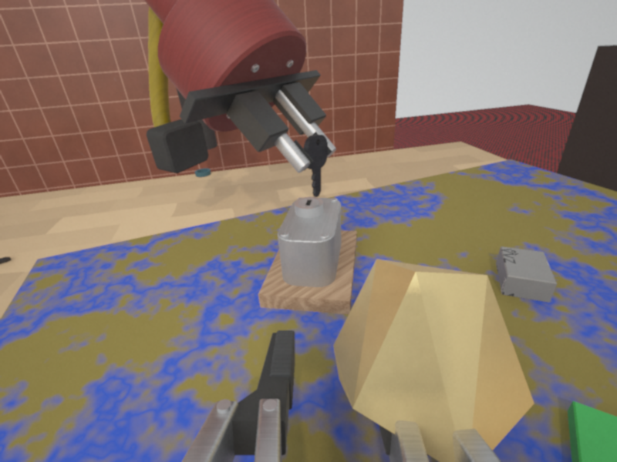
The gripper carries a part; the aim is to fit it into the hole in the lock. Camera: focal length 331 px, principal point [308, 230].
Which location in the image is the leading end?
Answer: [316, 196]
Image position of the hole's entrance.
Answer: [308, 202]
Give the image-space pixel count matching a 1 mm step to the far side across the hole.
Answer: 0.6
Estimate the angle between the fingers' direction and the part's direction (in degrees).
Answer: 44.6°
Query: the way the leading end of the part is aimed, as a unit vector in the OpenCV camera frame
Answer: [0.01, 0.92, 0.40]
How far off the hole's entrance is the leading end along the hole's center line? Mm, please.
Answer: 2.4 mm
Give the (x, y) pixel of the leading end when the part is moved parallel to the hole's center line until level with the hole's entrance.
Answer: [316, 199]
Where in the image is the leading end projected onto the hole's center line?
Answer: [308, 199]
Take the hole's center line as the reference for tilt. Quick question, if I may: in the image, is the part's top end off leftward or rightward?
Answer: It is off 2.6° rightward.
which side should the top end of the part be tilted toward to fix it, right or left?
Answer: left
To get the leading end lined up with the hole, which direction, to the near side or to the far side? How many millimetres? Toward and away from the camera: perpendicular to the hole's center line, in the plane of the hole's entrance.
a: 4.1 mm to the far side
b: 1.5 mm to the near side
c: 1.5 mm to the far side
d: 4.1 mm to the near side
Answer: d
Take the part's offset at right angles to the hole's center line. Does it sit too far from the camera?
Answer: Yes.
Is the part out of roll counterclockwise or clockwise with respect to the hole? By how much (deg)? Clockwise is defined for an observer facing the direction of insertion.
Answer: Unclear from this view: probably between 34.0° clockwise and 5.0° counterclockwise. A closer look or another angle would help.
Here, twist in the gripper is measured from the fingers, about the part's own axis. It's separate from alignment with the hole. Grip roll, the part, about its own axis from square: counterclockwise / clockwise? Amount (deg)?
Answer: Can't tell exactly from this view: probably between 12.0° clockwise and 27.0° counterclockwise. I'd look again from closer, or from another side.
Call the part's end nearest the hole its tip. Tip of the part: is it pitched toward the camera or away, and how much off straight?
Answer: Toward, 6.0°
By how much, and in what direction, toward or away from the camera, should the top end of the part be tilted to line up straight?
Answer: 6.0° toward the camera
